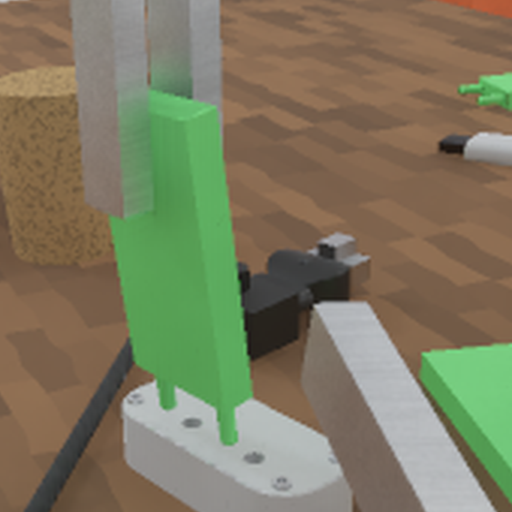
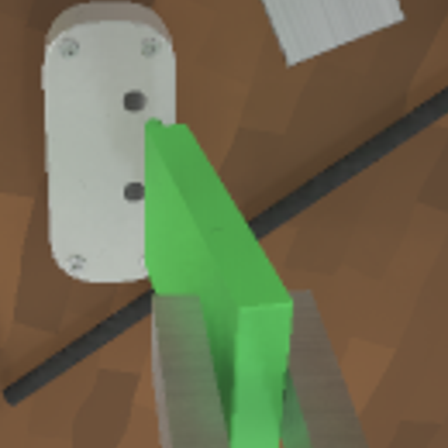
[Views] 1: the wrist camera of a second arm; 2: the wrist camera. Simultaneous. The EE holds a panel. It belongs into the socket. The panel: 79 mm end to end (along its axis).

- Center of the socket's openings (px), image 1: (222, 440)
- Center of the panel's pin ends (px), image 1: (198, 424)
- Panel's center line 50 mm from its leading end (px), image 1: (168, 229)
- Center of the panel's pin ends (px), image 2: (152, 172)
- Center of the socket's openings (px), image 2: (134, 147)
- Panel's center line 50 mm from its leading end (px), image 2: (211, 294)
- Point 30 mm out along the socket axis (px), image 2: (143, 212)
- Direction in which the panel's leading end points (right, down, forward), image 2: [-0.22, -0.53, 0.82]
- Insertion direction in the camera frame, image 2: [-0.09, -0.54, 0.83]
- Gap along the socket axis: 3.9 mm
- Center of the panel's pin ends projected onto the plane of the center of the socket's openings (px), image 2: (151, 164)
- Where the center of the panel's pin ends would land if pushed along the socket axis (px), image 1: (198, 438)

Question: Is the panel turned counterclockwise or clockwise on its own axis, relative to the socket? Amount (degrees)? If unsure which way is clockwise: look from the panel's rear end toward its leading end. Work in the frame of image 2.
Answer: 0 deg

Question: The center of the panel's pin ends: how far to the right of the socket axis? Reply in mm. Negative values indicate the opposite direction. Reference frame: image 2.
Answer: +3.1

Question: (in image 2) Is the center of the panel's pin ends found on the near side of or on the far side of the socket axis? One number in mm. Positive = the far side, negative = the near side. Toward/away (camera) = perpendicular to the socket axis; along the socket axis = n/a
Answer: +4.5

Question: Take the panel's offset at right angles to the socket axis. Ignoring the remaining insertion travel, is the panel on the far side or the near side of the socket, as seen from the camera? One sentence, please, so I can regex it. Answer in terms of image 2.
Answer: It is on the far side.

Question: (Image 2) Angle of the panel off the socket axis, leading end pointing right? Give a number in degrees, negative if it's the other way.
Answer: -7

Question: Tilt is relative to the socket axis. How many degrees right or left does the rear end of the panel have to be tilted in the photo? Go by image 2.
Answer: 7° left.
